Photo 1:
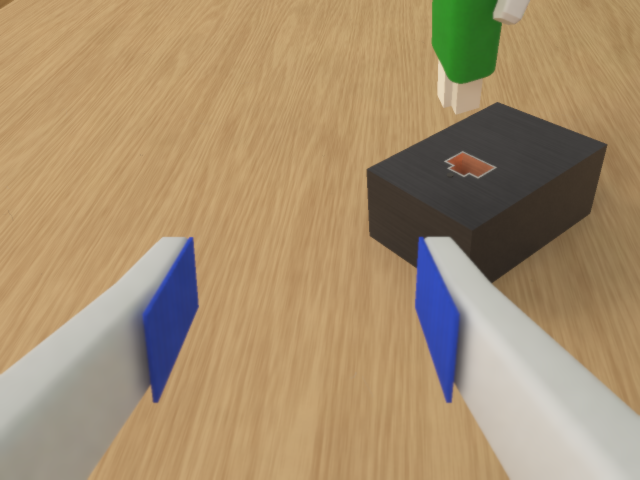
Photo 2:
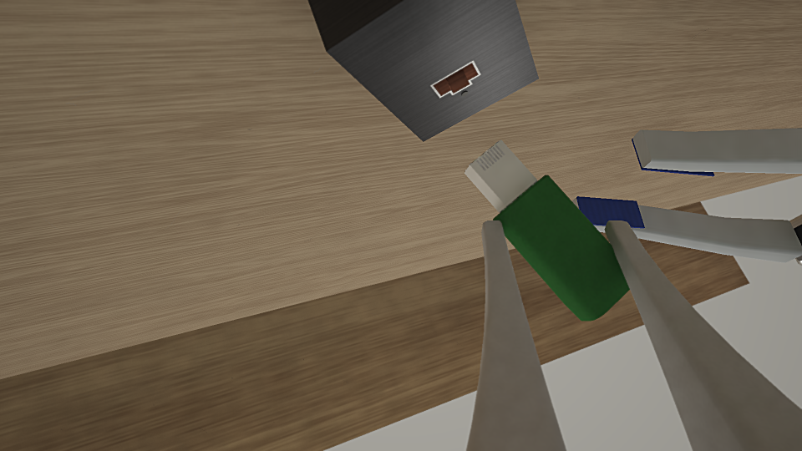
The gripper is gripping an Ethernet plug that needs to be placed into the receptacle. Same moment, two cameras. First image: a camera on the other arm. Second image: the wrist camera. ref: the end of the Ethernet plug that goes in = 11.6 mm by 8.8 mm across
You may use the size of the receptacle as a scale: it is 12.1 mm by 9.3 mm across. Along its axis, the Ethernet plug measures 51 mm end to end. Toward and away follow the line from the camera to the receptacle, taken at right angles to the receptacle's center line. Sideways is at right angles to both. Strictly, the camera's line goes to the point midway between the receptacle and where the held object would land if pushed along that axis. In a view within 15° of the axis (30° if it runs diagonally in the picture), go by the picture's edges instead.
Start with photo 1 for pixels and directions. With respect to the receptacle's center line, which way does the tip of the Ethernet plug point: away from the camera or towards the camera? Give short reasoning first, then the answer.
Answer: If it were straight, the Ethernet plug would be seen about 64° from end-on
It's seen about 41° from end-on
Its rear end leans 64 - 41 = 23° towards the camera, so its tip points away from the camera
=> away

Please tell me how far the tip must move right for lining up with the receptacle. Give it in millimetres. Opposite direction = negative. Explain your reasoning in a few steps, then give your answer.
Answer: Tip at (459, 96), receptacle at (470, 164)
Gap along the axis ≈ 22.6 mm
Pushed straight in, it lands at (455, 166)
Its miss has a component of 14.8 px left
Scale that way ≈ 3.45 px/mm
Offset = 14.8 / 3.45 = 4.3 mm
=> 4.3

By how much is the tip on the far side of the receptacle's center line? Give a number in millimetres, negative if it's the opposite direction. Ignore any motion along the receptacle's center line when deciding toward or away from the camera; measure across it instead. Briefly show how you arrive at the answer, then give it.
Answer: Photo 1: tip at (459, 96), receptacle at (470, 164)
Photo 2: tip at (481, 155), receptacle at (455, 79)
Let g be the gap along the axis, d the offset away from photo 1's camera, and s the offset to the right in photo 1
s ≈ -4.3 mm
In photo 1 it looks 18.3 mm out along the axis: 0.85 g + 0.53 d + 0.01 s = 18.3
In photo 2 it looks 21.2 mm out along the axis: 0.85 g - 0.38 d - 0.37 s = 21.2
Solving: g = 22.4 mm, d = -1.4 mm
=> -1.4

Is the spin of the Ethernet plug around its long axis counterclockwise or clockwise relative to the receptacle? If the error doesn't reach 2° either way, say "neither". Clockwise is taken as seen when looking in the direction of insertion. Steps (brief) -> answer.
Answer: Across its tip, its midline runs from (444, 100) to (475, 91)
Matched to the receptacle, that would run from (448, 105) to (471, 87)
So it's rolled about 26° clockwise
=> clockwise
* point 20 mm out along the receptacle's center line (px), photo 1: (475, 102)
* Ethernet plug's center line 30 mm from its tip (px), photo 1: (466, 8)
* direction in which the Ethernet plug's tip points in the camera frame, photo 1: [0.15, 0.46, 0.87]
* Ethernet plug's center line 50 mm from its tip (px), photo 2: (607, 297)
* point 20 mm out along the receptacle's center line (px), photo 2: (483, 139)
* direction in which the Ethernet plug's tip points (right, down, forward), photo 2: [-0.64, -0.76, 0.11]
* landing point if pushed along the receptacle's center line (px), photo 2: (452, 90)

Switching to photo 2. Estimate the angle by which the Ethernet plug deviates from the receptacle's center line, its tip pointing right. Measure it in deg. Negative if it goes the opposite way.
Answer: -17

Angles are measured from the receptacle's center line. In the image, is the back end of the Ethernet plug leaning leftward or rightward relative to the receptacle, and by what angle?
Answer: Rightward, 17°
